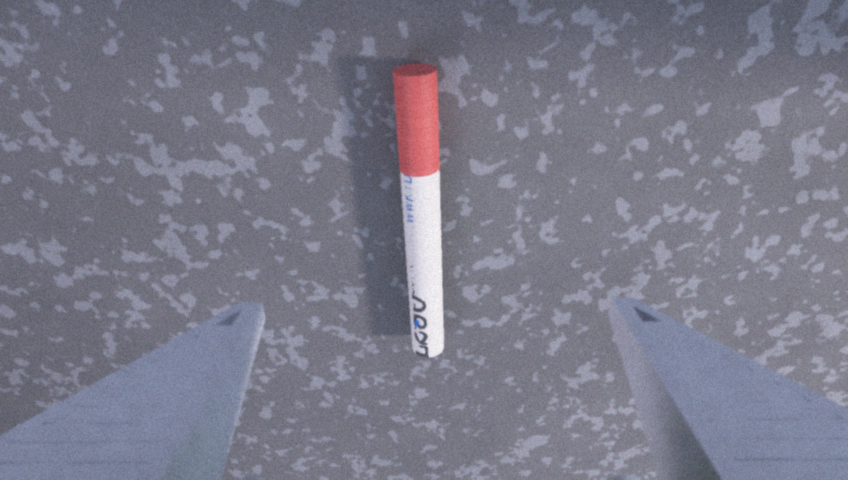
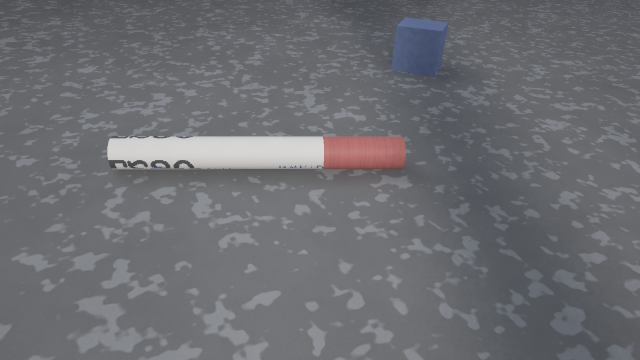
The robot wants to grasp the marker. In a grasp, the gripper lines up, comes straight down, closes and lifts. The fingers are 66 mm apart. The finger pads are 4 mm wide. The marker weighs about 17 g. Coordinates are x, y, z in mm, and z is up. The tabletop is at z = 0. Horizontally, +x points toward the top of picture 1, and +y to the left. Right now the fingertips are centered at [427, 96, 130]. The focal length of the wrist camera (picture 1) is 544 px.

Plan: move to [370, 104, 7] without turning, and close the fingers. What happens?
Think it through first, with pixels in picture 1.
Open fingertips: [338, 224] and [489, 222]
Their height above the table: 7 mm
Way in: clear.
The fingers overlap it by 9 mm from their tips.
Width at the pads: 15 mm
Once gripped, the pads press on it head-on.
Weight: about 17 g
Center of mass: [422, 229], 3 mm horizontally from the middle of where it's gripped
The pads can hold that.
Answer: It's held firmly, and lifts cleanly.
